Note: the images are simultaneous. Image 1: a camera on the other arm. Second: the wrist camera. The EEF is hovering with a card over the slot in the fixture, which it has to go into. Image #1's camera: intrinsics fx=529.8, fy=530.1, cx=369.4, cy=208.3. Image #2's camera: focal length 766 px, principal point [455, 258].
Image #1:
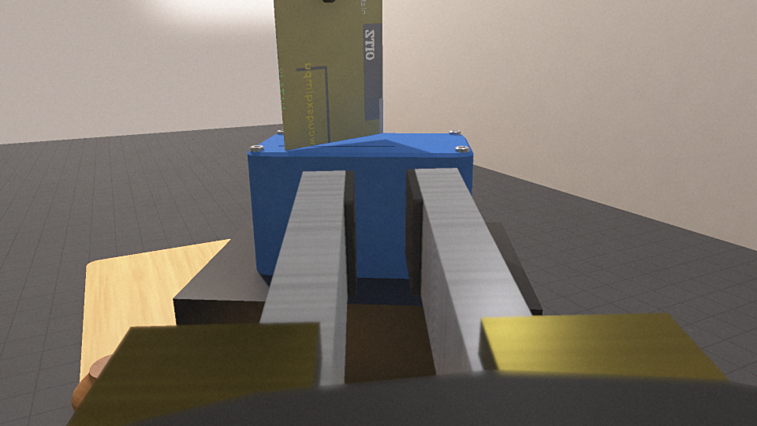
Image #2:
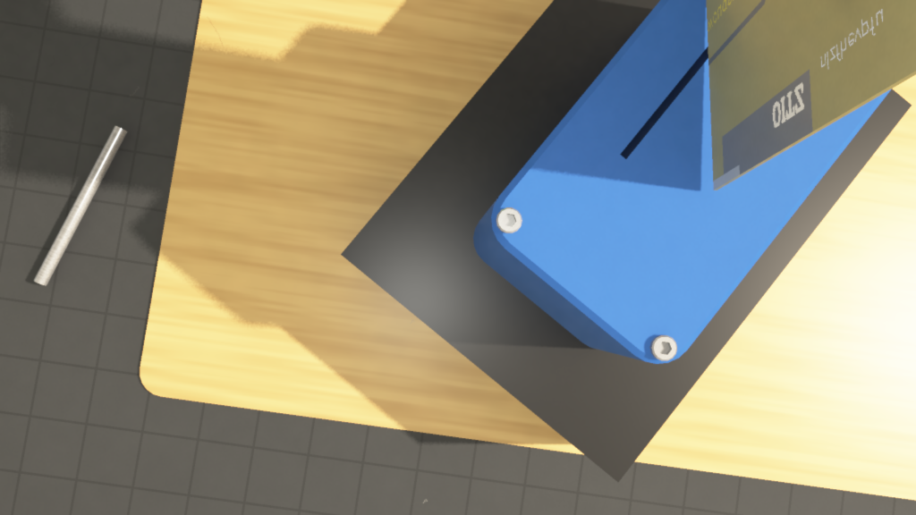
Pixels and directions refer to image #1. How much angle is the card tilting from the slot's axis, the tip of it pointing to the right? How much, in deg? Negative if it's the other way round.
1
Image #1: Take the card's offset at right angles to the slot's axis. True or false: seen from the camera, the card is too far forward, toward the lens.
False
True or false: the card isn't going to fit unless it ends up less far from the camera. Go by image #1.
True
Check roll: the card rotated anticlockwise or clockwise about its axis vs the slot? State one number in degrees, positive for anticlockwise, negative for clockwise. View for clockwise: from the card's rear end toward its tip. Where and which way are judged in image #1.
39
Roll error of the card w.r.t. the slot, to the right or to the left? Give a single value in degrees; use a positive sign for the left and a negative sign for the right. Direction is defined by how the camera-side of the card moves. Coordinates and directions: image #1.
-39
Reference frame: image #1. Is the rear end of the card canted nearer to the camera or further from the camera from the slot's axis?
Nearer
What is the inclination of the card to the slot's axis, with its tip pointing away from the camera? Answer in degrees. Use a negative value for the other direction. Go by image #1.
4
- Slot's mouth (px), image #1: [336, 146]
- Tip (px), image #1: [336, 141]
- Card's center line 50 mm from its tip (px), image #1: [332, 30]
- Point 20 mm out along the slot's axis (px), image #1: [334, 102]
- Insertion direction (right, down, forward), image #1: [0.01, 0.96, 0.29]
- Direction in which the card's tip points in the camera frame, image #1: [0.02, 0.93, 0.36]
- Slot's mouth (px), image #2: [692, 71]
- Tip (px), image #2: [710, 80]
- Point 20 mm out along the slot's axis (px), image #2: [725, 43]
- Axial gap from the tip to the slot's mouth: 0.14 cm
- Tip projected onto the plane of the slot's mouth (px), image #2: [708, 82]
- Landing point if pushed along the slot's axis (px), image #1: [336, 144]
